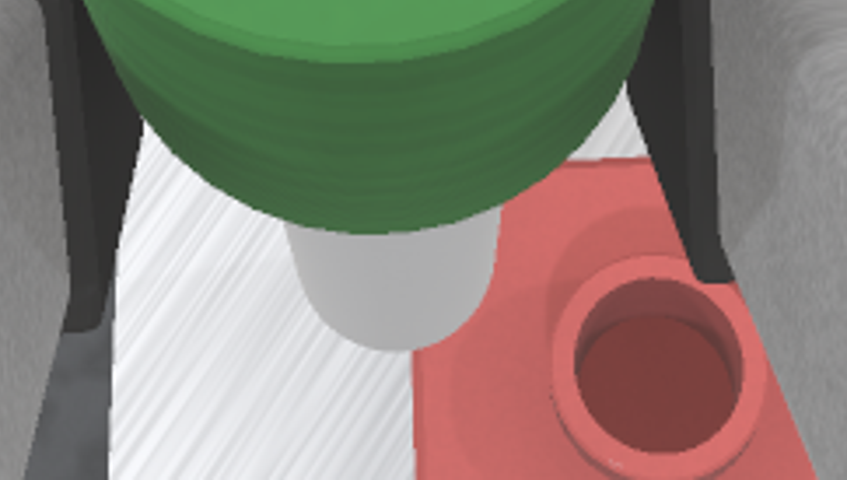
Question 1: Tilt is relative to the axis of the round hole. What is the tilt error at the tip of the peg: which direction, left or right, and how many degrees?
Left, 4°
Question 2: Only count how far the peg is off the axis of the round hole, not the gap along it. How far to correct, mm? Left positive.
-21.9 mm
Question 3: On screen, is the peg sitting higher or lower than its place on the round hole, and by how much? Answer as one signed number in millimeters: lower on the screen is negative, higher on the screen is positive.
+2.6 mm
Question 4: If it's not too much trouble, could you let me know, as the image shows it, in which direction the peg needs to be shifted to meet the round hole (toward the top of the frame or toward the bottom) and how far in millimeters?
Toward the bottom of the frame, 2.6 mm
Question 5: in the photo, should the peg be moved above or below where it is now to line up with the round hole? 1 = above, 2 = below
2
